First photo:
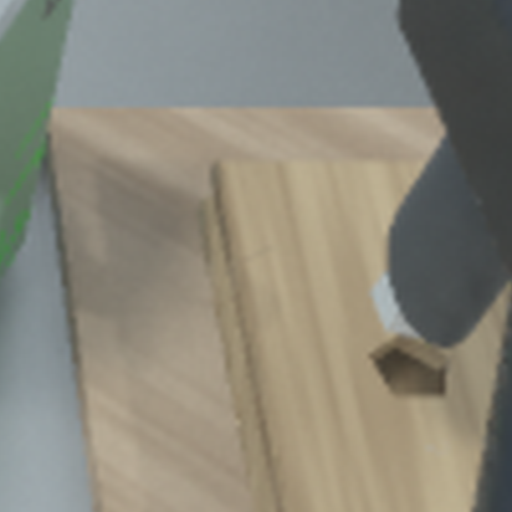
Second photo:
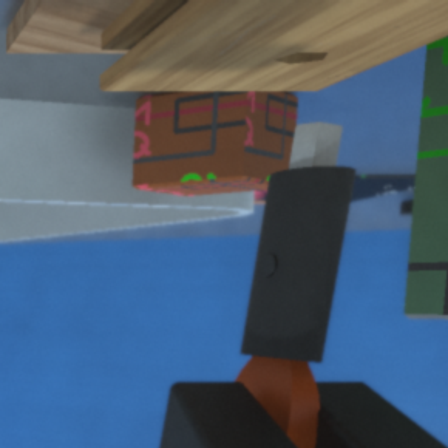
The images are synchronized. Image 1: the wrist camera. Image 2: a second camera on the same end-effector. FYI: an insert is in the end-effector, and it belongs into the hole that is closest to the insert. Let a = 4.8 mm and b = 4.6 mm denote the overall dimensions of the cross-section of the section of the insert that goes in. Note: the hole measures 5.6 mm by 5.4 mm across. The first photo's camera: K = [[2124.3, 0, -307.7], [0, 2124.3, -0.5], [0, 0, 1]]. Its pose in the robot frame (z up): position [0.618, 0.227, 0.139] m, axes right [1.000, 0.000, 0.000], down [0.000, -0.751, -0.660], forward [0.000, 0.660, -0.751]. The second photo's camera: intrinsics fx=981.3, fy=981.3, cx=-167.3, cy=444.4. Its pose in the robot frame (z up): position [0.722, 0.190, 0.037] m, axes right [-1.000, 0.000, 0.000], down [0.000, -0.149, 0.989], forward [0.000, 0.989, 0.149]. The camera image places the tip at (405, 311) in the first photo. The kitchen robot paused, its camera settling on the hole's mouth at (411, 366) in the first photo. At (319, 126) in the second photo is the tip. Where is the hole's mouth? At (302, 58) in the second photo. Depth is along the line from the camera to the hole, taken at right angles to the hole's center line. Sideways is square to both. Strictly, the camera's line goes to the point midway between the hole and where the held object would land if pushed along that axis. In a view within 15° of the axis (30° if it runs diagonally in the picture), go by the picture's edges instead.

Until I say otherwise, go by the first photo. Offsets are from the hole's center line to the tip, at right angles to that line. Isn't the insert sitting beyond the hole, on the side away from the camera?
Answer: No
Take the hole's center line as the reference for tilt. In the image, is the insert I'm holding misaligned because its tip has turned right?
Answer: No
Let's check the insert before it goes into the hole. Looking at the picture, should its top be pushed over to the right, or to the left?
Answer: Left
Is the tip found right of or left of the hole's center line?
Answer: Left
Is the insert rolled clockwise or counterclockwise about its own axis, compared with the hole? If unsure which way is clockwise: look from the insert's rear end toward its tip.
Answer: Clockwise
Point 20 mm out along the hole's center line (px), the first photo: (492, 198)
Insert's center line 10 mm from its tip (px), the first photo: (462, 227)
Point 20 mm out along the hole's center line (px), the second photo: (289, 238)
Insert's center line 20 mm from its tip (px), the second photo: (288, 302)
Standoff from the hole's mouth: 8 mm
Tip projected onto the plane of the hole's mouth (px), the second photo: (324, 57)
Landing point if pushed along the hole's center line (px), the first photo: (378, 370)
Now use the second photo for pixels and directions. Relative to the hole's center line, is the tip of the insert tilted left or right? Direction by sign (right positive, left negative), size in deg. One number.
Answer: 5.4
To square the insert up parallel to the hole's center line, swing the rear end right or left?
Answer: Right
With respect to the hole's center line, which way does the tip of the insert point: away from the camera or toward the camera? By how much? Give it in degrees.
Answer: 3.5 degrees away
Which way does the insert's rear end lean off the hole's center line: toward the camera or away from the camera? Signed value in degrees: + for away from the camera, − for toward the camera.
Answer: -3.5
